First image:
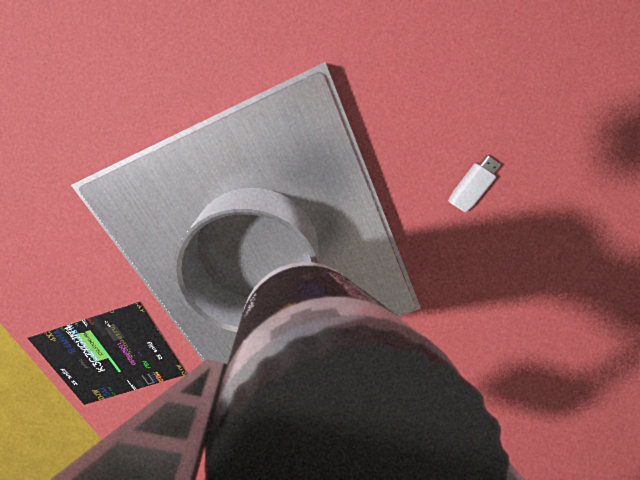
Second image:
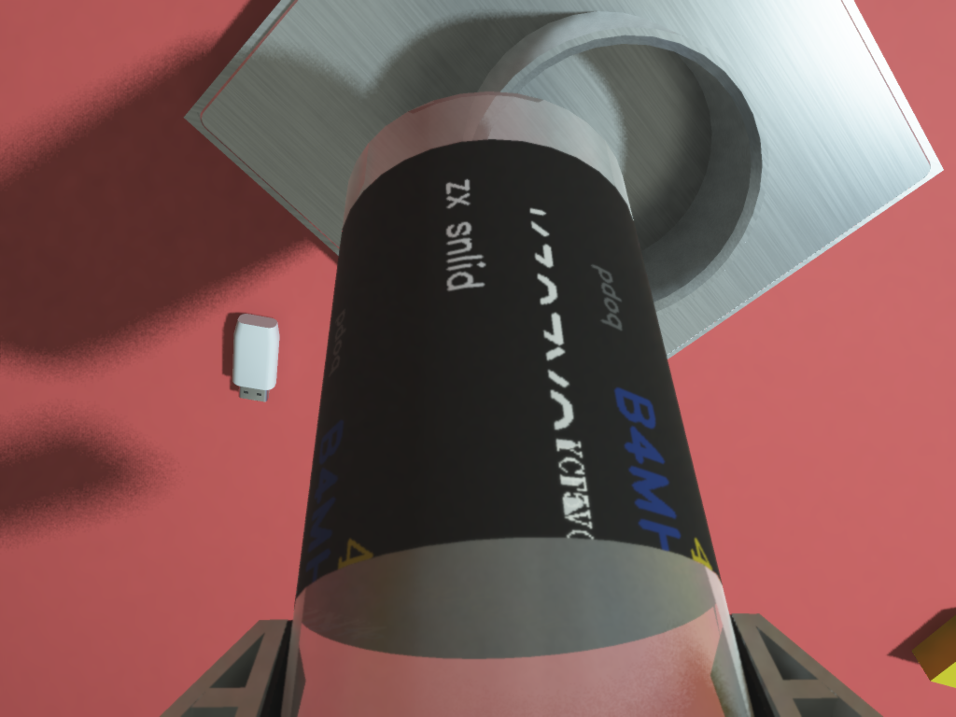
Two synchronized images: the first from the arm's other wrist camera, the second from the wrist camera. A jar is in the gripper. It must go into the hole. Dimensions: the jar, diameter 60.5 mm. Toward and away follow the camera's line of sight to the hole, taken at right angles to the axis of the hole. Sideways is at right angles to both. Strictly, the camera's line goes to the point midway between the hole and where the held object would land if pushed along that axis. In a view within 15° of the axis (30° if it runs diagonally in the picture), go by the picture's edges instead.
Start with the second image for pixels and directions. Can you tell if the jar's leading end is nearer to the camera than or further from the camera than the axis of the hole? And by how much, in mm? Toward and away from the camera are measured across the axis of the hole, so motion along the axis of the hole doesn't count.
15 mm nearer

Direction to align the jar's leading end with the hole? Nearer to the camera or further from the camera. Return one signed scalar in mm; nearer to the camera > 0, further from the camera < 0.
-15

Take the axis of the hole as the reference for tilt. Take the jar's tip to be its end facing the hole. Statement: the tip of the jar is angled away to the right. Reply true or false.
true

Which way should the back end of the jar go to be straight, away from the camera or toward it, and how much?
Toward the camera, 21 degrees.

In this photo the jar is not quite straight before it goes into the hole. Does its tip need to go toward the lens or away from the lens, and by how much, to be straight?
Away from the lens, 21°

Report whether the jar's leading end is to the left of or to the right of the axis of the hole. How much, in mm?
29 mm left

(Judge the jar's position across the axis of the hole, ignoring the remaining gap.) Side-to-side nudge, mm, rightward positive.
29 mm
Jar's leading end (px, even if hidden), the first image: (304, 321)
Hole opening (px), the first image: (247, 277)
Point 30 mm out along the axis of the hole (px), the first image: (238, 310)
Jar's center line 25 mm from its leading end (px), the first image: (309, 337)
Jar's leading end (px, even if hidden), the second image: (485, 210)
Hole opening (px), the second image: (613, 196)
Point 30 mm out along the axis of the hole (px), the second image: (639, 242)
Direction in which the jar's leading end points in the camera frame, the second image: [-0.03, -0.81, 0.58]
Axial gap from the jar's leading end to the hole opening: 21 mm
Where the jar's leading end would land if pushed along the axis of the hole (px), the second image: (483, 181)
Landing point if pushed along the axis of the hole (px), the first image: (304, 299)
